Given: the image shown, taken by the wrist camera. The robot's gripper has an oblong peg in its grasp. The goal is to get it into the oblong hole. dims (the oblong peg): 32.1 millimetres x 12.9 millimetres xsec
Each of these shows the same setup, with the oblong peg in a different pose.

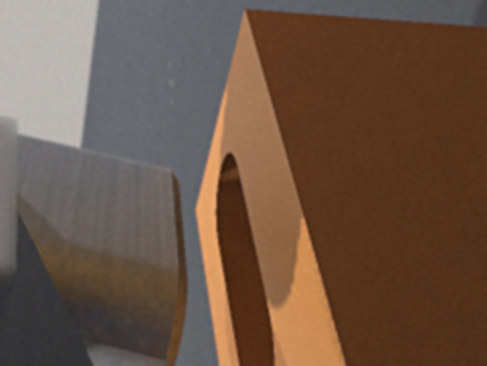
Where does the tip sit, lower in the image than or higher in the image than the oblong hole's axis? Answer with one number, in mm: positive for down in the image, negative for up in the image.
0

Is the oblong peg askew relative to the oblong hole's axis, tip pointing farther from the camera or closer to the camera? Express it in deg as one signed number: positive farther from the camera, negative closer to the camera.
-2

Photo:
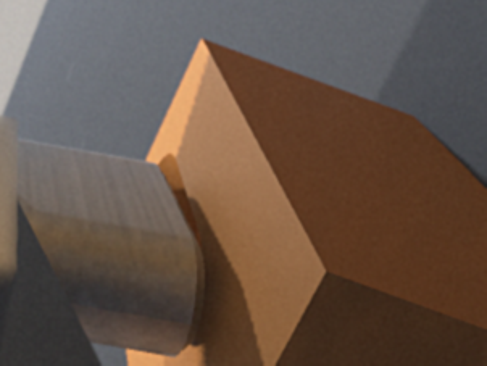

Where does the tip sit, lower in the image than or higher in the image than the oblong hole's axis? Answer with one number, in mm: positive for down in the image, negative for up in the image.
+1

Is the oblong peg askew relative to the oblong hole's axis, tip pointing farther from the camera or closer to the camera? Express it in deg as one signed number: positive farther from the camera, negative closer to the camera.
-3

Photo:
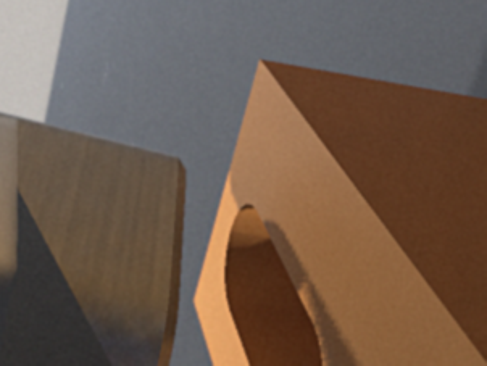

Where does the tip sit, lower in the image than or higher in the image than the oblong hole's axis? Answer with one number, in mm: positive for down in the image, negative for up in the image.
-3

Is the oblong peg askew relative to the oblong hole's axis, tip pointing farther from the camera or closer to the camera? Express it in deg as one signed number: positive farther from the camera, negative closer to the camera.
-8

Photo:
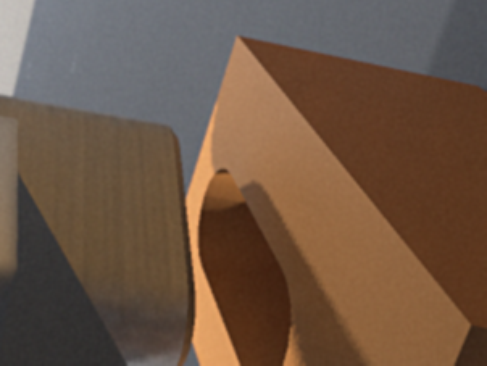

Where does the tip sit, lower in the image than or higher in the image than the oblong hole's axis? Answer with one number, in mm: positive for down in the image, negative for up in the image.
-2

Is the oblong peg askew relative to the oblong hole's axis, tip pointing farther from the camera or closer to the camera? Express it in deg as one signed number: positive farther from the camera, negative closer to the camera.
-3

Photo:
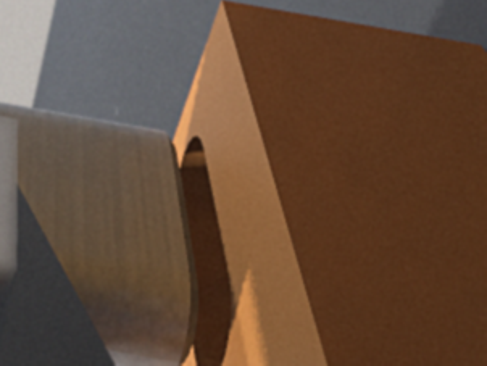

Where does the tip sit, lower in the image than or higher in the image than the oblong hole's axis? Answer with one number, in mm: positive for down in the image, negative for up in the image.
0

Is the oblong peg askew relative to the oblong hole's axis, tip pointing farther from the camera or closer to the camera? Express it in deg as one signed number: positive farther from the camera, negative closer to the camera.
0

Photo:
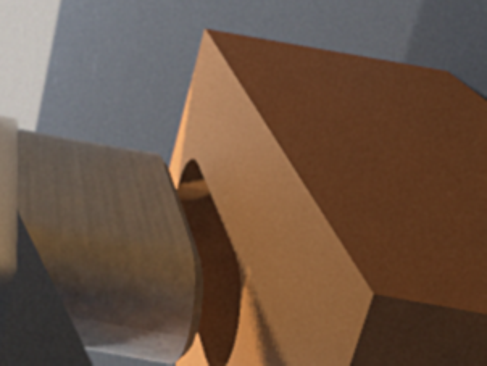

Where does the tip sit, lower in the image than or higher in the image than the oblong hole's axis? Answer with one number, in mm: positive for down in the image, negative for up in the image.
0

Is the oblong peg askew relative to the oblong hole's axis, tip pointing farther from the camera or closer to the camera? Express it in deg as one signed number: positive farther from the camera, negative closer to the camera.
0

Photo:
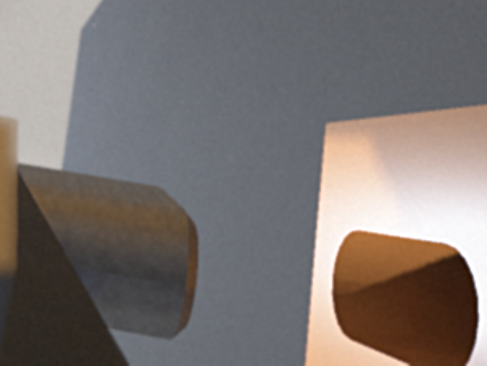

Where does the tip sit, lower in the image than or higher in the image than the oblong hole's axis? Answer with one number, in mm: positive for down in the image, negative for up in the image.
0

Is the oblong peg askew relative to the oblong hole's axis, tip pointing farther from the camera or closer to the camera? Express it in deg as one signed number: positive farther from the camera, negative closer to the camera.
-5

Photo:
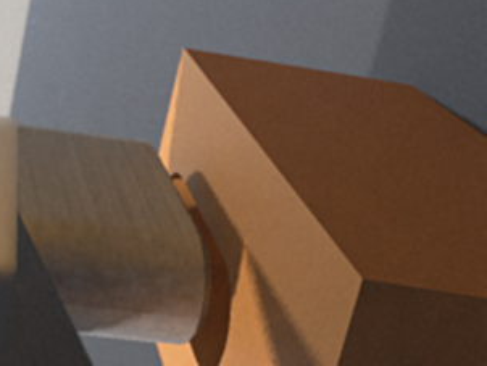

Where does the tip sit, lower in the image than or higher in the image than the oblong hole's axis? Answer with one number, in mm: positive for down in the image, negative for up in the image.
-3

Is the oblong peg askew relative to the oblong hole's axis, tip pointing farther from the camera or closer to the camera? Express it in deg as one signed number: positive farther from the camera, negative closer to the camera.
+3
